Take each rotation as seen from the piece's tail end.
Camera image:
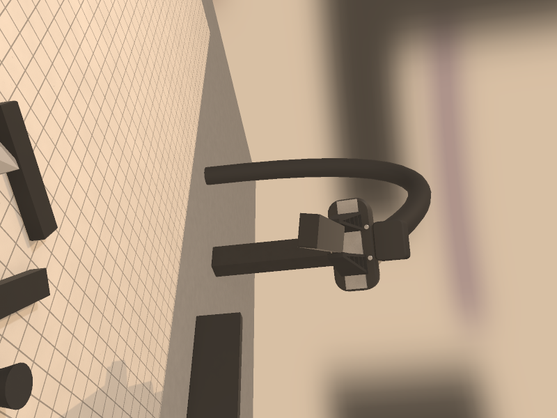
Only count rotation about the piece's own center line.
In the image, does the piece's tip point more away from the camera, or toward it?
toward
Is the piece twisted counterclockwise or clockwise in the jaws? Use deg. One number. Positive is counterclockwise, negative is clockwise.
11
